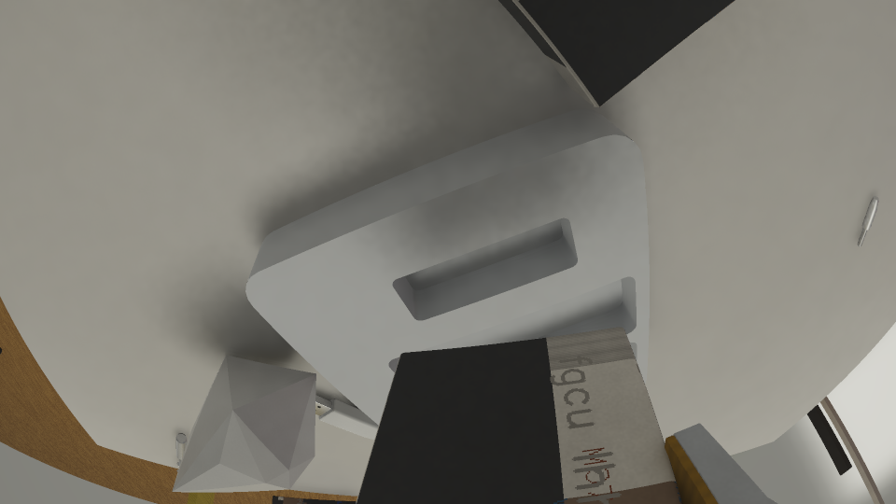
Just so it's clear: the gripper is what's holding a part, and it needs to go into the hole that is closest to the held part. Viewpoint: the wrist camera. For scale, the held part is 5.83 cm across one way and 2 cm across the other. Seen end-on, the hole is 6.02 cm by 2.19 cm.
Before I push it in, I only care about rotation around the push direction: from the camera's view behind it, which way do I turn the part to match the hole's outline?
Counterclockwise
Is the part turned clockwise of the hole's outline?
Yes.
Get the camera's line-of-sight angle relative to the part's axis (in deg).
43
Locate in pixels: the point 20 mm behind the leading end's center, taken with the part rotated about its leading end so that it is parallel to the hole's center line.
[532, 434]
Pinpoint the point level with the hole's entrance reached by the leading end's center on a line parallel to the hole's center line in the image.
[488, 275]
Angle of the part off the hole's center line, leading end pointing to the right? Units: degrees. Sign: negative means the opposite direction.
9
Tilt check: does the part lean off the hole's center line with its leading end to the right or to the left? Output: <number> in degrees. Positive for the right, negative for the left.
9
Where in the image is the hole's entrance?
[488, 273]
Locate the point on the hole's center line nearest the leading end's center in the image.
[513, 366]
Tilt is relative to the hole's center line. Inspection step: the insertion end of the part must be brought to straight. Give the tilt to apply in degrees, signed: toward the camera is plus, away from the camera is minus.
14°
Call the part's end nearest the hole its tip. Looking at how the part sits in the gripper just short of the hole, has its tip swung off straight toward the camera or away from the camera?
Its tip has swung 14° away from the camera.
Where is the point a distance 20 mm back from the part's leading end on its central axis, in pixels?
[515, 427]
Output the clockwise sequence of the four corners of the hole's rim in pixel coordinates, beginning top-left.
[389, 281], [568, 215], [578, 264], [417, 322]
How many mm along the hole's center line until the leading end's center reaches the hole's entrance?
37.6 mm
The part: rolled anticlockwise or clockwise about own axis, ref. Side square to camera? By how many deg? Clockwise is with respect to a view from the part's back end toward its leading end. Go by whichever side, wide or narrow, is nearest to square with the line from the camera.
6° anticlockwise
